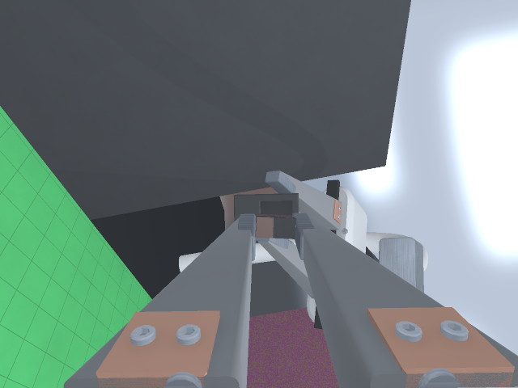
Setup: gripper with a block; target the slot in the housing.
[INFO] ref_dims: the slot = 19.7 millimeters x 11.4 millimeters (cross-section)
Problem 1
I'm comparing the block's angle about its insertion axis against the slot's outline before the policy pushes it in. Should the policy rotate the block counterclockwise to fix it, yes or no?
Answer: Yes.
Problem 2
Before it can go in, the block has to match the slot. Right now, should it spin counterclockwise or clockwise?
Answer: counterclockwise
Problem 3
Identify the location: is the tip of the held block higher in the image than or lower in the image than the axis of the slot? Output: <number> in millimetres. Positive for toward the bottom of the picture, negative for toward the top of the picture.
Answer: +7.7
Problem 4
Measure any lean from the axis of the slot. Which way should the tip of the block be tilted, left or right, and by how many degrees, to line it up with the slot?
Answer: Right, 6 degrees
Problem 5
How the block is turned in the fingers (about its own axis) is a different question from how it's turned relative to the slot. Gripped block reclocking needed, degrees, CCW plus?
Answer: +4°
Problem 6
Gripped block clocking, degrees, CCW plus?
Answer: -4°
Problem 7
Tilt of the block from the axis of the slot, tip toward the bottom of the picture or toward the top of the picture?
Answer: Up
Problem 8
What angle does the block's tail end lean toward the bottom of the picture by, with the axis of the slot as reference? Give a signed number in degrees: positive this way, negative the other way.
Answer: +4
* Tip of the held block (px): (273, 223)
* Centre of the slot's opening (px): (275, 209)
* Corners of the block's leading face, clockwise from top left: (256, 213), (290, 215), (289, 232), (256, 231)
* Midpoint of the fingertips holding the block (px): (273, 223)
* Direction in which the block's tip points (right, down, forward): [0.01, 0.02, 1.00]
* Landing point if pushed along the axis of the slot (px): (275, 222)
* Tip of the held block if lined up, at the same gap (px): (273, 208)
